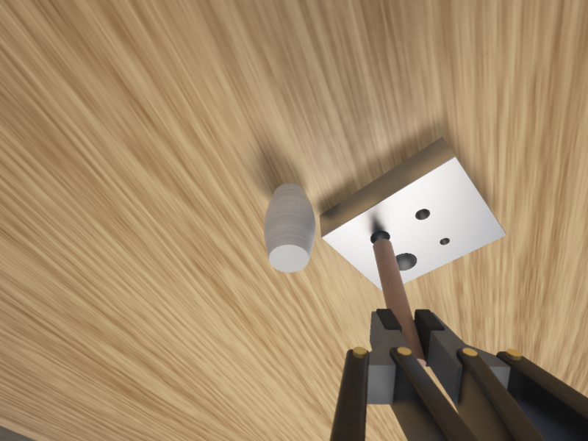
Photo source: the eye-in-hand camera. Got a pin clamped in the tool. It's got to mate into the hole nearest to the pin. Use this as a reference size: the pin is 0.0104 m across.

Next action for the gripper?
It's lined up and straight, so push it straight in.
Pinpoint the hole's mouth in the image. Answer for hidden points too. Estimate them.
(380, 238)
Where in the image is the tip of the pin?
(382, 245)
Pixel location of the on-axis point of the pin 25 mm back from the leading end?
(391, 281)
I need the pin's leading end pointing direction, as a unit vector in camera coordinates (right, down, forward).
[0.01, -0.65, 0.76]
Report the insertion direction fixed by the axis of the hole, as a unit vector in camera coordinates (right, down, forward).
[0.00, -0.65, 0.76]
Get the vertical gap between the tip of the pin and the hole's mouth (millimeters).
6.2
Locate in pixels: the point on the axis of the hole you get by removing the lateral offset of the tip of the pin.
(382, 245)
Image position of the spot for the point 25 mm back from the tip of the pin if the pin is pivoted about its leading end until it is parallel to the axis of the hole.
(391, 281)
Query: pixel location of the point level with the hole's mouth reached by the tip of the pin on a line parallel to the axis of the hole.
(380, 237)
